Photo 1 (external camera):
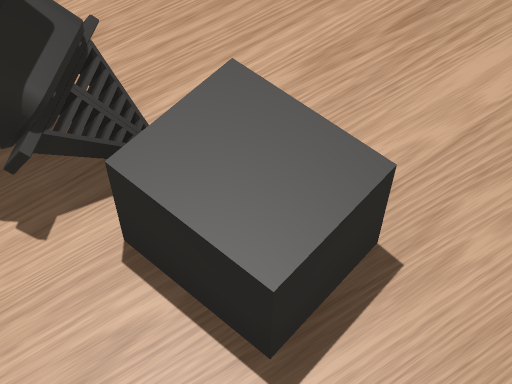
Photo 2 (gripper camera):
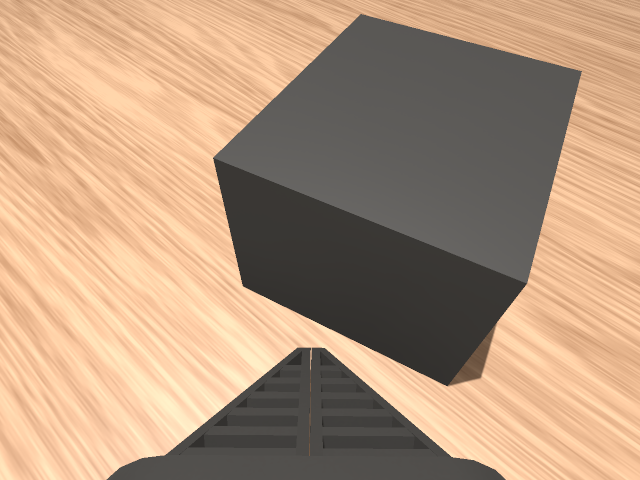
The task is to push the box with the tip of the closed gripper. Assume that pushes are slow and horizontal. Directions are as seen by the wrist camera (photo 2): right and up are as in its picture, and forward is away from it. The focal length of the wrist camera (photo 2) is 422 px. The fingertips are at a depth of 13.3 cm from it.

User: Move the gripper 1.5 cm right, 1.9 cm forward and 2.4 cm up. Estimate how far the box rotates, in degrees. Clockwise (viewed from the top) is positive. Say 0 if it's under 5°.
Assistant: 0
